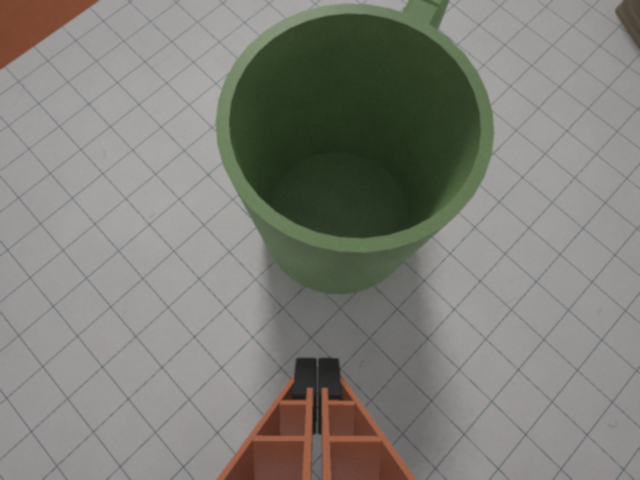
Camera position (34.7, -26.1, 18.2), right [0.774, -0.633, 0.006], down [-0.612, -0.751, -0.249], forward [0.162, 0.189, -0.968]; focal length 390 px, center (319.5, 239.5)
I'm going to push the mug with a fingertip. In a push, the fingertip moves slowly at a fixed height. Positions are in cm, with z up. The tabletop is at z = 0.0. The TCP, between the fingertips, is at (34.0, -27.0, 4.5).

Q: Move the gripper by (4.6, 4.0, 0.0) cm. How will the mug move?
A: It slides along with almost no turn.
